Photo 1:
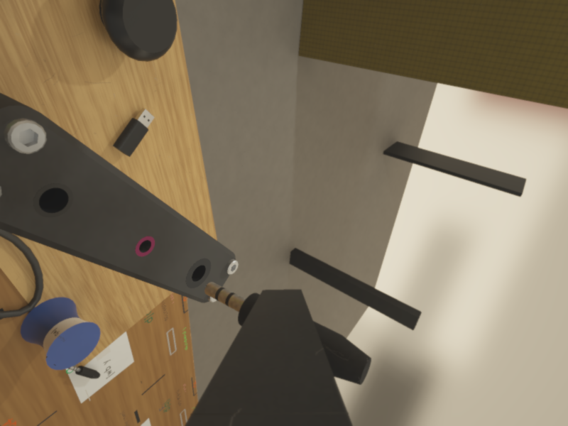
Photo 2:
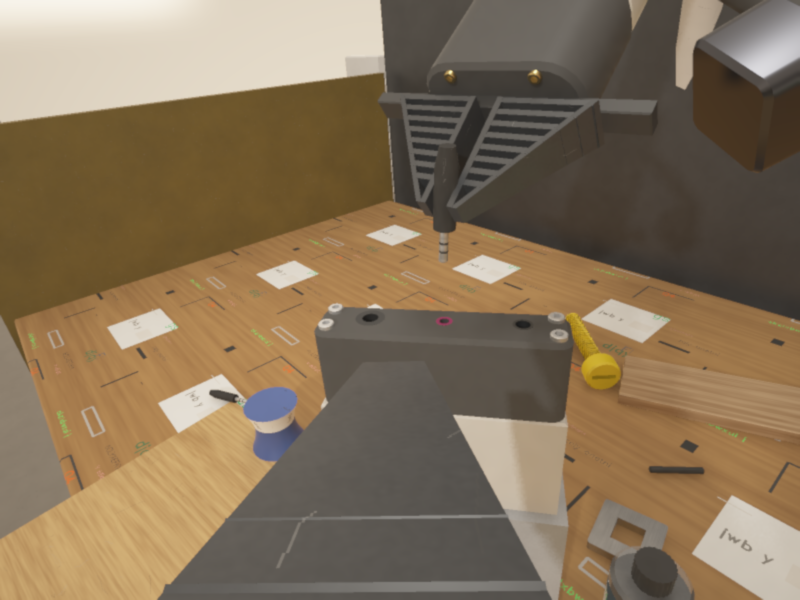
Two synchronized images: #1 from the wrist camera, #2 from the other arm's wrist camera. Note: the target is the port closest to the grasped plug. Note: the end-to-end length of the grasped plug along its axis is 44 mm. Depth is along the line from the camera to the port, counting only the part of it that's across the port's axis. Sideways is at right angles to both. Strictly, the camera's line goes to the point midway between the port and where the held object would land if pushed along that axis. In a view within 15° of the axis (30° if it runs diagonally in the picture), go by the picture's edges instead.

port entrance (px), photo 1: (145, 246)
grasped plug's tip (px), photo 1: (208, 287)
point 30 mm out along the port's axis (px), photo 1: (217, 294)
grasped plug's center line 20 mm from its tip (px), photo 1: (269, 319)
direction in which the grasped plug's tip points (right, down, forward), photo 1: [-0.82, -0.27, 0.50]
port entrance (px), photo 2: (444, 321)
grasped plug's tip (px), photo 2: (443, 261)
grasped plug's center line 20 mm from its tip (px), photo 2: (445, 212)
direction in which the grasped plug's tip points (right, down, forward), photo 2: [0.01, 0.83, 0.56]
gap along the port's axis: 27 mm
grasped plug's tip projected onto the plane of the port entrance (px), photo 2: (444, 321)
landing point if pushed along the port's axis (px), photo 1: (145, 245)
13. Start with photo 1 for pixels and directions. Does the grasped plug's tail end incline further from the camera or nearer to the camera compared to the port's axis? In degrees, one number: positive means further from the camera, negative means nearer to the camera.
-4.3
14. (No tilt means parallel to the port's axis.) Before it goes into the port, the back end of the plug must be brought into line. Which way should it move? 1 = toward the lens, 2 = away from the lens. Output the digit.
2
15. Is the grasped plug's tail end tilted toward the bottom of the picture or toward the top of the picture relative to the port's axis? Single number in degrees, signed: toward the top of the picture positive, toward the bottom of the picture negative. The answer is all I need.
4.4
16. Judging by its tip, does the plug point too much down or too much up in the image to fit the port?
down
